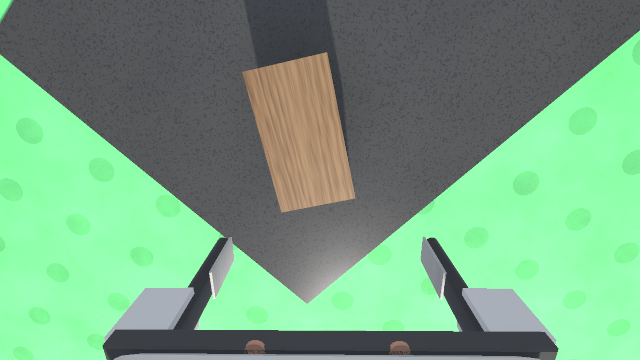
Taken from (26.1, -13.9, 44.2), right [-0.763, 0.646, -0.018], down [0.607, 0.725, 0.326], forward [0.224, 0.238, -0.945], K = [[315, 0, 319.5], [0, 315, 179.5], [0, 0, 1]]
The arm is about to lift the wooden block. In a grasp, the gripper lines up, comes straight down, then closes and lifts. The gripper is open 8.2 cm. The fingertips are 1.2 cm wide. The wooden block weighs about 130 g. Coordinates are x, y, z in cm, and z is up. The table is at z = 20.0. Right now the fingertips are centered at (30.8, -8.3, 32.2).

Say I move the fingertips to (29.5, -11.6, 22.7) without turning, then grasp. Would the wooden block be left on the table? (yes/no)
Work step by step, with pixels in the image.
Open fingertips: (250, 133) and (369, 132)
Their height above the table: 2.7 cm
Way in: clear.
The fingers overlap it by 2.0 cm from their tips.
Width at the pads: 5.3 cm
Once gripped, the pads press on it about 10° from head-on.
Weight: about 130 g
Center of mass: (304, 132), 0.2 cm horizontally from the middle of where it's gripped
The pads can hold that.
Answer: no

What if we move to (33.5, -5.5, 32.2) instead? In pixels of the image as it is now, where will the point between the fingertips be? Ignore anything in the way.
(320, 320)

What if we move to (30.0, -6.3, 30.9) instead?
(365, 254)

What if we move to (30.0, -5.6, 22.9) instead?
(358, 199)

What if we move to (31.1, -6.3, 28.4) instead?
(344, 240)

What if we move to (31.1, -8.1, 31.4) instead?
(324, 248)

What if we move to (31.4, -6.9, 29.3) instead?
(334, 244)

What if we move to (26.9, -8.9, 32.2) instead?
(392, 185)

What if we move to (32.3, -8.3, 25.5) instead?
(308, 206)
